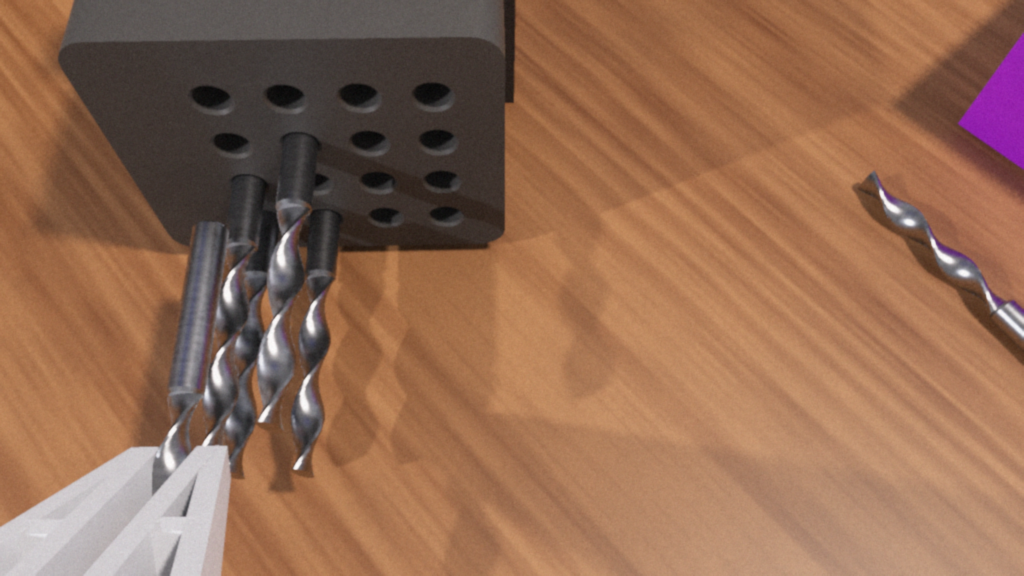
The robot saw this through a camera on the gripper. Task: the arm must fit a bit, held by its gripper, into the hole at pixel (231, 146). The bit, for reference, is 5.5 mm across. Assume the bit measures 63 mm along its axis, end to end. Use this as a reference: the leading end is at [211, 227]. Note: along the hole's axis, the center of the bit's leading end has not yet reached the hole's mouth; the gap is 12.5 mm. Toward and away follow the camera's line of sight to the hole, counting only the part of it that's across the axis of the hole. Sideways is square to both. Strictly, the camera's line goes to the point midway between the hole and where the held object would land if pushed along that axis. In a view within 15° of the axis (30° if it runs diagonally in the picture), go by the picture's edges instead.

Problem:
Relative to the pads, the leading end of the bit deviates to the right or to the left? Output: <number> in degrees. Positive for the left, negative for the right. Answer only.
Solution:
0

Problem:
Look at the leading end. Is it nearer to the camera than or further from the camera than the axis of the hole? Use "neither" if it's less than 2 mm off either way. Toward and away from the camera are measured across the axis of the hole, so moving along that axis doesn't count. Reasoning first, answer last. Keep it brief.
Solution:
Leading end at [211, 227], hole at [231, 146]
Gap along the axis ≈ 12.5 mm
Pushed straight in, it lands at [221, 163]
Its miss has a component of 18.9 px further from the camera
Scale that way ≈ 3.55 px/mm
Offset = 18.9 / 3.55 = 5.3 mm
=> Further

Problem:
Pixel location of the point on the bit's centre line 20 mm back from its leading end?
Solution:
[193, 342]

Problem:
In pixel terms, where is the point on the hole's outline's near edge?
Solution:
[233, 135]

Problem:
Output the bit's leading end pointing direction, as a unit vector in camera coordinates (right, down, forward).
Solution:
[-0.03, -0.88, 0.47]

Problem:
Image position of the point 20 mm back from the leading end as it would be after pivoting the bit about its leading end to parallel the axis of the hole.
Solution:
[193, 342]

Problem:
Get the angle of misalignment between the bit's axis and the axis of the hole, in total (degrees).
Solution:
0
